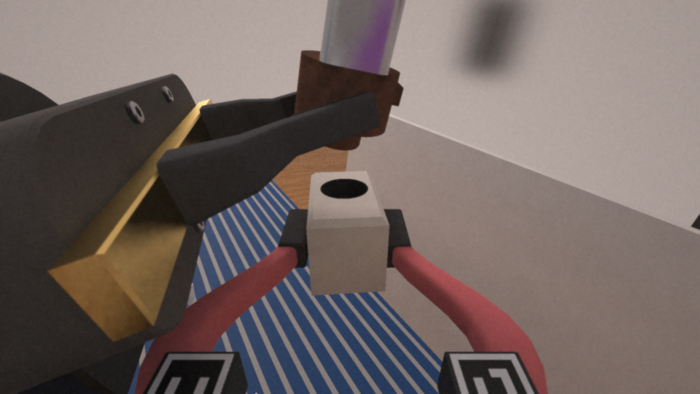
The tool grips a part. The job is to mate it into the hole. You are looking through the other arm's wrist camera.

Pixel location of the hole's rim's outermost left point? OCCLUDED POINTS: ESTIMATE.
(320, 188)
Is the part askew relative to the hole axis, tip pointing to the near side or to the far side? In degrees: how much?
Far side, 3°
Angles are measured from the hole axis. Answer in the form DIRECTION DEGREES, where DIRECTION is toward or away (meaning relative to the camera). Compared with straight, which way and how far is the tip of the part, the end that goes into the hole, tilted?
away 3
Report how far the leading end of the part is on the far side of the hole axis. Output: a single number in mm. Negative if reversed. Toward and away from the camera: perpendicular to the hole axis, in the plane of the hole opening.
-5
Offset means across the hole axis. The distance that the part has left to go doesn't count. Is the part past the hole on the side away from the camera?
No
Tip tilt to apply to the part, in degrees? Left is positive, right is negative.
-11°
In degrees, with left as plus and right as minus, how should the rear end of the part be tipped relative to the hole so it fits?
+11°
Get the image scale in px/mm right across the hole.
2.6
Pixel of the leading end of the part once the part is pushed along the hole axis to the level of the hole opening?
(337, 193)
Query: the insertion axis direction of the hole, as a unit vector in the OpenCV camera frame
[0.00, 0.89, 0.45]
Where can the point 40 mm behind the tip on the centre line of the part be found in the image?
(361, 9)
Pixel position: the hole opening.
(344, 188)
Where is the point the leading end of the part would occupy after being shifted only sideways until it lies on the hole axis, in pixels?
(343, 137)
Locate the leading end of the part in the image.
(336, 141)
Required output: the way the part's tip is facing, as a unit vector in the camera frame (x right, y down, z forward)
[-0.20, 0.85, 0.48]
